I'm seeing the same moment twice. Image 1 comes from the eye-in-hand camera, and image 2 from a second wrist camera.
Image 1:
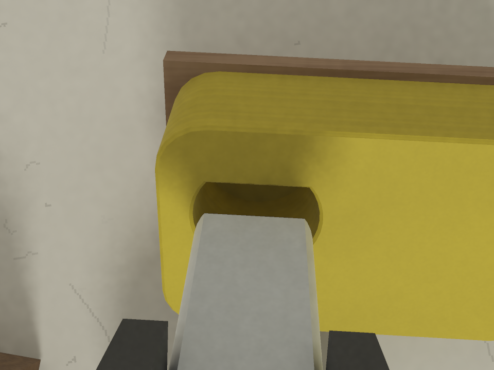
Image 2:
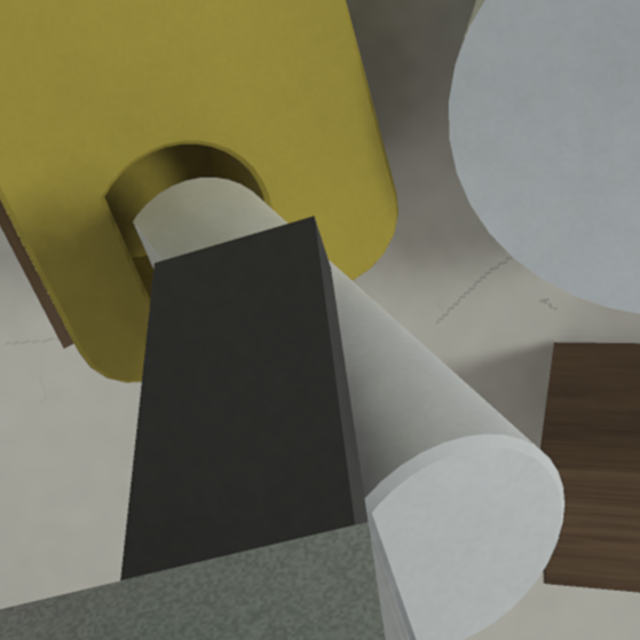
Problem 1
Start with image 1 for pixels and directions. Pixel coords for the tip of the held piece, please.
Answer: (253, 240)
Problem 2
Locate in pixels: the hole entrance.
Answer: (255, 219)
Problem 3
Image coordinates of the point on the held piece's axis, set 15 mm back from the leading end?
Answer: (250, 296)
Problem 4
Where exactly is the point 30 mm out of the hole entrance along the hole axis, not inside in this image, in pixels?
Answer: (250, 334)
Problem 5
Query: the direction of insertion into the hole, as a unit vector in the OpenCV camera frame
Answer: [0.04, -0.56, 0.83]
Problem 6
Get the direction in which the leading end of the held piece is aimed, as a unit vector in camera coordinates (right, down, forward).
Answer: [0.04, -0.56, 0.83]
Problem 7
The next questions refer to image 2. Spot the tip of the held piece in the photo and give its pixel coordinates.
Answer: (199, 256)
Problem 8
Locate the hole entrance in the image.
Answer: (183, 235)
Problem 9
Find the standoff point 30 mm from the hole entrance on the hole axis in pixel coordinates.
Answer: (262, 325)
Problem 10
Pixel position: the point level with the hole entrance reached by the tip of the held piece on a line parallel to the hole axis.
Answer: (183, 237)
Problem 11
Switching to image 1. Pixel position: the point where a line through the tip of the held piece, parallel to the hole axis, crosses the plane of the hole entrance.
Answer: (254, 218)
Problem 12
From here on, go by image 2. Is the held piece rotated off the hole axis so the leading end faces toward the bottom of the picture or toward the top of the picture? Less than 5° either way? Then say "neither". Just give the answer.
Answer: neither
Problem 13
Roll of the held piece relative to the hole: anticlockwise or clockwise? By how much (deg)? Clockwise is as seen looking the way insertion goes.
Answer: 0°
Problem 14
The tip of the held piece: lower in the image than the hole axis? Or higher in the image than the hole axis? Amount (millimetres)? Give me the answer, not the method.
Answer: 0 mm
